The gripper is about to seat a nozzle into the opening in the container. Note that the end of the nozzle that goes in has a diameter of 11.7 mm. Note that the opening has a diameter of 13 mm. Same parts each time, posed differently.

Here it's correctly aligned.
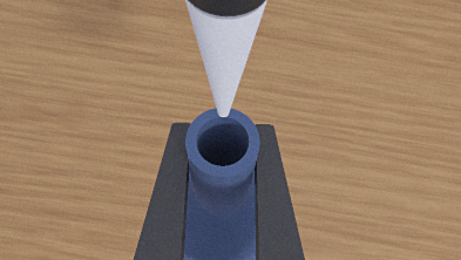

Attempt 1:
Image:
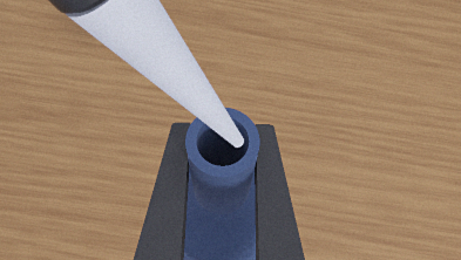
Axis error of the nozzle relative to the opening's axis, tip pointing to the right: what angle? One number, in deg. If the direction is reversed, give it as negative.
30
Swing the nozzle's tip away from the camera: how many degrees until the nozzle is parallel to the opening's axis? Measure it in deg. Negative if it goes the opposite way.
13

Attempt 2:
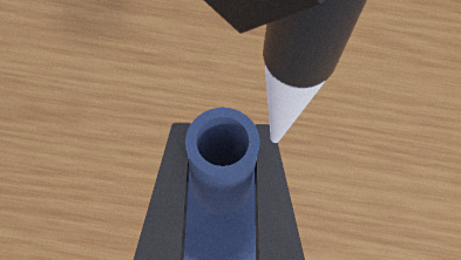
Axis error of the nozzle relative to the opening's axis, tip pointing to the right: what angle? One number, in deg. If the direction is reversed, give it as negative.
1
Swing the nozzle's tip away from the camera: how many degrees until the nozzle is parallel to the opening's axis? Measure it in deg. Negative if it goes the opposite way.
-2

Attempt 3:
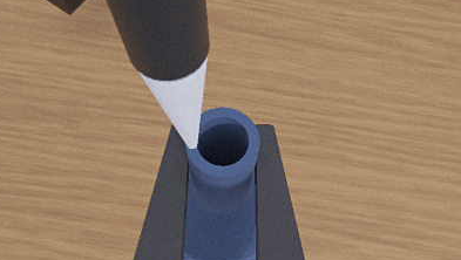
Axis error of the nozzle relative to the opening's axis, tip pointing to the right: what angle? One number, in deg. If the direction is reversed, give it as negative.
2

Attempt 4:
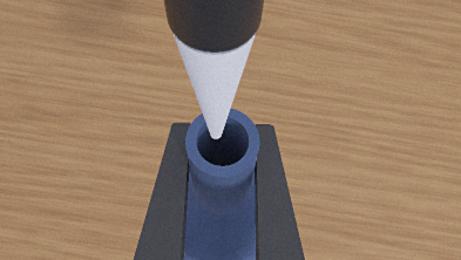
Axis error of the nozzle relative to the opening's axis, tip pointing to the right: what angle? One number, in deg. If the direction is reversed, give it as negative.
0
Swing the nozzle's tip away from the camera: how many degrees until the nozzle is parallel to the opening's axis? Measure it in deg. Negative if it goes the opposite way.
0

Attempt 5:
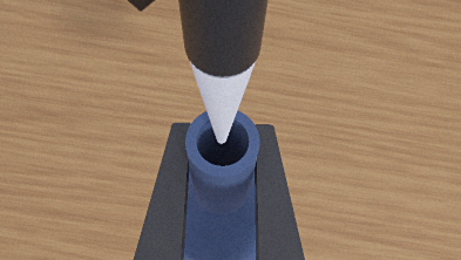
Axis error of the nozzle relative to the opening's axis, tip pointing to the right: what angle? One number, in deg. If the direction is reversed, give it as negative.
0
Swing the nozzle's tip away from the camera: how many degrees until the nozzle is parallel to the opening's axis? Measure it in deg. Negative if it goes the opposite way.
0

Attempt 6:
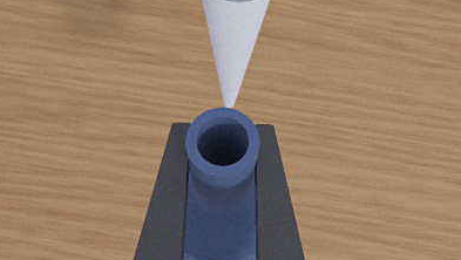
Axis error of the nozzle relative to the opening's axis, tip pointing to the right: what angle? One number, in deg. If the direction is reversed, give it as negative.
0
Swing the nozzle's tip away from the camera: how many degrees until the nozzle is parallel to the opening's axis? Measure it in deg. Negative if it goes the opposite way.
2

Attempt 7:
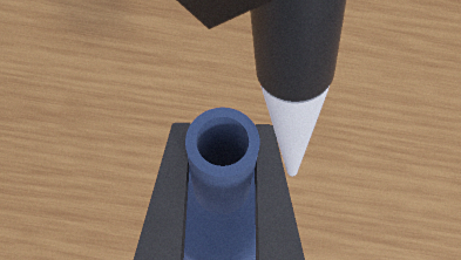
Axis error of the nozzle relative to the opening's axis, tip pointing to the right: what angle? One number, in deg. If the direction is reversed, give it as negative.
8
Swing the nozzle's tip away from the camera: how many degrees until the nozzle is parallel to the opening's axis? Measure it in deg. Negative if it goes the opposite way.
3
